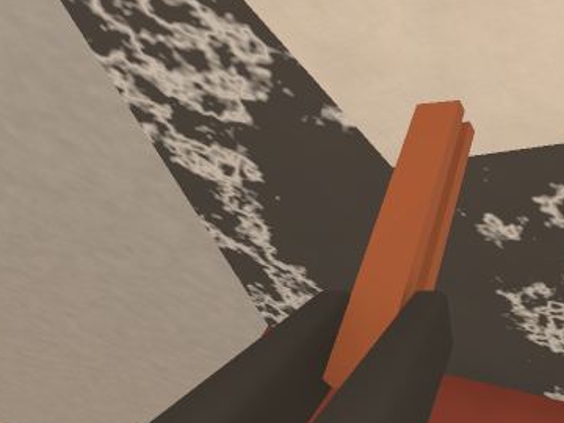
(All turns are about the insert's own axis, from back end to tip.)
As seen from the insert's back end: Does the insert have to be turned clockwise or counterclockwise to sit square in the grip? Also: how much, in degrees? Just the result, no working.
7° clockwise
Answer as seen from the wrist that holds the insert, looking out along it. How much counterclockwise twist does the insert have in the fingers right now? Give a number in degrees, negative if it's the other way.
7
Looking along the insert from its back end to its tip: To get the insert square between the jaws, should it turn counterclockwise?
No
